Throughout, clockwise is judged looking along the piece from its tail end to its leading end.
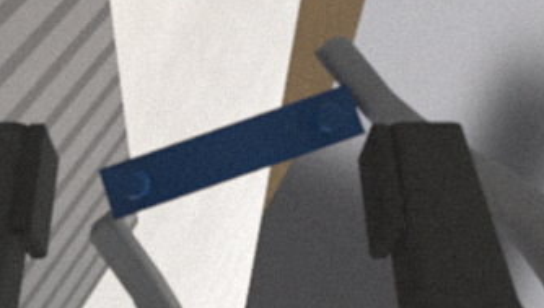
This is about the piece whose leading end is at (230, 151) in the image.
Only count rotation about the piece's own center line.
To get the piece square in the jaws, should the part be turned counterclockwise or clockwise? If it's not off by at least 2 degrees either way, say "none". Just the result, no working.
clockwise
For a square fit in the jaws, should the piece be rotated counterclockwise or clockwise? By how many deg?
19 degrees clockwise
